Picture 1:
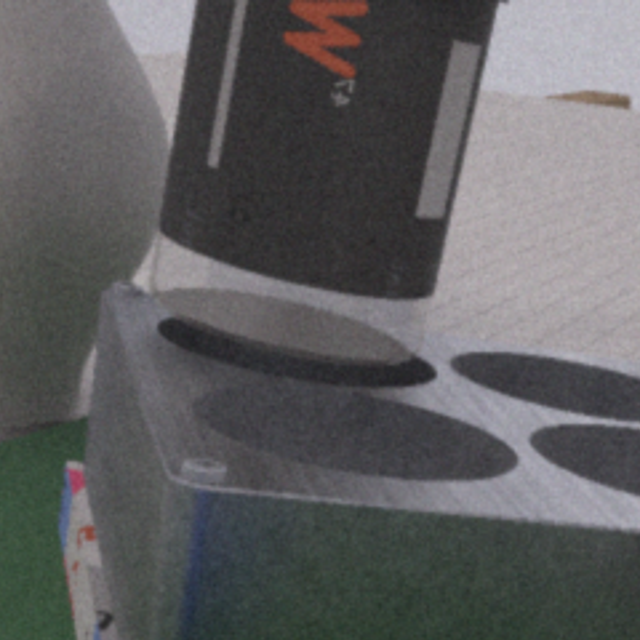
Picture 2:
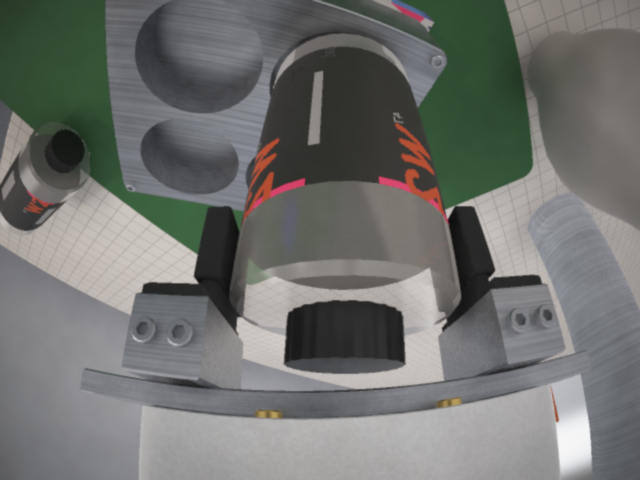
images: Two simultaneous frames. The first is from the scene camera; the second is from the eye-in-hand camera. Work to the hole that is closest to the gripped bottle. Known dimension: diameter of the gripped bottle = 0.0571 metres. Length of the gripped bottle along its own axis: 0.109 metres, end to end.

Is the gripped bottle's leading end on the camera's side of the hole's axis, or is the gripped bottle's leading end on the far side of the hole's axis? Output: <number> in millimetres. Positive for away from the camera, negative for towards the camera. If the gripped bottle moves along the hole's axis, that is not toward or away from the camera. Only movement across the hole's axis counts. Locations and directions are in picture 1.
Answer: 1

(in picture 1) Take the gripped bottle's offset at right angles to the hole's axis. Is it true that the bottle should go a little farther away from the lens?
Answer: No
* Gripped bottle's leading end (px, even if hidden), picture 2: (341, 91)
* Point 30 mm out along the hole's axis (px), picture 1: (320, 206)
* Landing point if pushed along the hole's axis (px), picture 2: (341, 86)
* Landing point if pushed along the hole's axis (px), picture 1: (283, 345)
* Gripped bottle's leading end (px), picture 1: (286, 325)
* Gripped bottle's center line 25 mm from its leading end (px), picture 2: (342, 127)

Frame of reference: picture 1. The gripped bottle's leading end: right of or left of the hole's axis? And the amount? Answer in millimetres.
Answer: 3 mm left

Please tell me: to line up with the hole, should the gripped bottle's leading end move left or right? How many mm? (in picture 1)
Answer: 3 mm right
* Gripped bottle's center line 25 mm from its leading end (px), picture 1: (309, 207)
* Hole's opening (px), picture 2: (335, 91)
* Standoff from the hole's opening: 4 mm

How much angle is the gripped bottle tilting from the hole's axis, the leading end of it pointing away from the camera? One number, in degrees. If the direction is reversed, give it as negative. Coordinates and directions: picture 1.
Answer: 1

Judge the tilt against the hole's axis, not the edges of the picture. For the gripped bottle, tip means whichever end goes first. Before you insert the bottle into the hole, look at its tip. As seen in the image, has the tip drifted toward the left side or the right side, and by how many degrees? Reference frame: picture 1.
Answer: The left side, 3 degrees
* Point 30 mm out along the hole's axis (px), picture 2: (338, 131)
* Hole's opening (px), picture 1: (299, 349)

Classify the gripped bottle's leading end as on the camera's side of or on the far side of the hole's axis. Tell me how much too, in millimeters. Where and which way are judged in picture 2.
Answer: 2 mm to the camera's side

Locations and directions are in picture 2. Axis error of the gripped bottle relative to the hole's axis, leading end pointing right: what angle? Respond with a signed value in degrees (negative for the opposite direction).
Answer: 3

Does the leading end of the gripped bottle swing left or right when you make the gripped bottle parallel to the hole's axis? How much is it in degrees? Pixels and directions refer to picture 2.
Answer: 3 deg left
